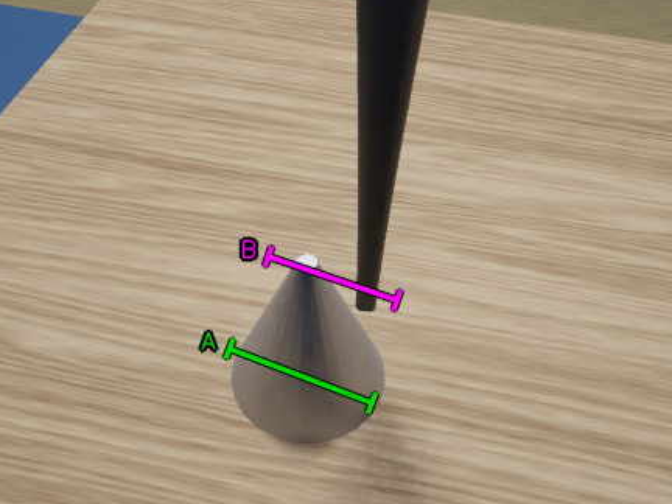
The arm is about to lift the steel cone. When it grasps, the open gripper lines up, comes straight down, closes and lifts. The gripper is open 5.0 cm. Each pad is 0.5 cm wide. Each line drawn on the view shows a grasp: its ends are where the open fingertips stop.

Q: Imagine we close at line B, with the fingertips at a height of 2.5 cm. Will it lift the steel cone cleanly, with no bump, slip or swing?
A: No
